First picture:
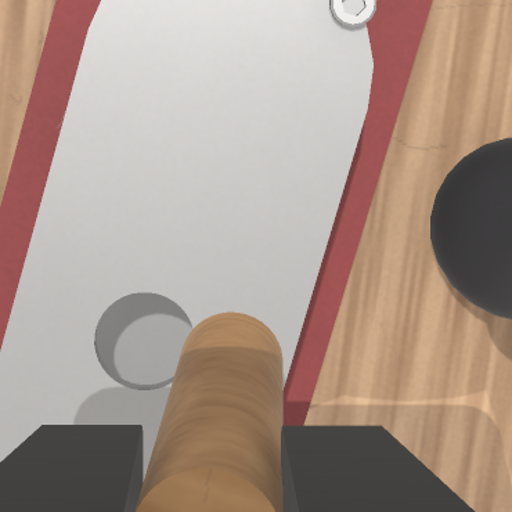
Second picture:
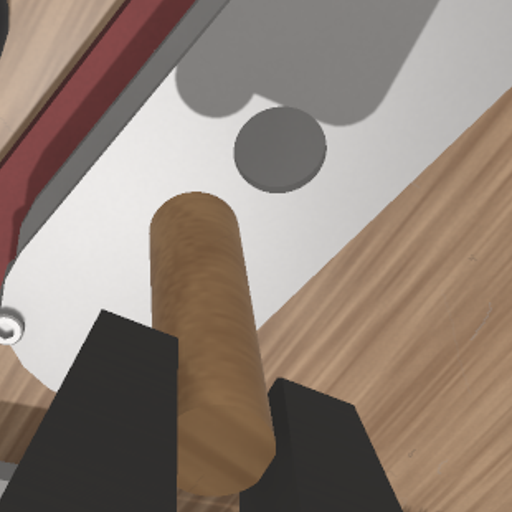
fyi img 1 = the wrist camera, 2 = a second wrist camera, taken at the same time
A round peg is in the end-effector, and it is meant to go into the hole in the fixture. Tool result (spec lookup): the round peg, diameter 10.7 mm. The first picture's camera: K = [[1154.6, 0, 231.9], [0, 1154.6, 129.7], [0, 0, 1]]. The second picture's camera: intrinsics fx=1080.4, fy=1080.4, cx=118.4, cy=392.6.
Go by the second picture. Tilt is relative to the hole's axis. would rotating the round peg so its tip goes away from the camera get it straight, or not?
yes

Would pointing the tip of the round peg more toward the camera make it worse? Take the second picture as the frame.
Yes

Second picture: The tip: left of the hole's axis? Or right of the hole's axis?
left

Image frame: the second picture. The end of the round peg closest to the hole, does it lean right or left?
It leans left.

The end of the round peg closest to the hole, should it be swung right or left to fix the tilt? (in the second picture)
It should be swung right.
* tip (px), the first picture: [231, 362]
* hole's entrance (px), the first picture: [144, 341]
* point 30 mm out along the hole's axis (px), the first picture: [126, 429]
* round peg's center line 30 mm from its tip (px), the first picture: [215, 480]
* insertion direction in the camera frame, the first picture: [-0.02, -0.11, 0.99]
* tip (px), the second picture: [193, 232]
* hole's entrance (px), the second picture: [279, 151]
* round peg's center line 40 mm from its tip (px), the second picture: [215, 449]
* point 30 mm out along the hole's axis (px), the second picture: [295, 258]
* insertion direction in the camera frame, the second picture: [0.06, -0.59, 0.81]
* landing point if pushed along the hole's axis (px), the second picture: [194, 152]
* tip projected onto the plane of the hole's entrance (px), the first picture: [228, 304]
